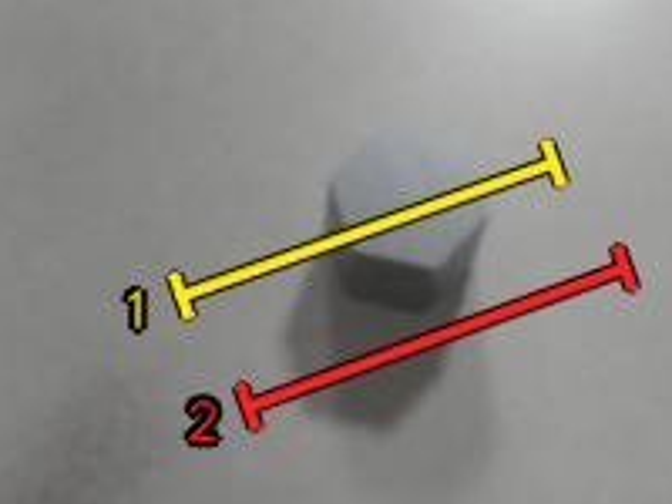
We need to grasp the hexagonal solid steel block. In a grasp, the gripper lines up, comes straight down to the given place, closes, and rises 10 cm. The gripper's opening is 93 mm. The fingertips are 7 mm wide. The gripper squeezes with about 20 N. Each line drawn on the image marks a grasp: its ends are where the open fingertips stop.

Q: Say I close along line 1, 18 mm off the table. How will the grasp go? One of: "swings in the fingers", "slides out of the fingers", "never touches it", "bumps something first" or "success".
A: success
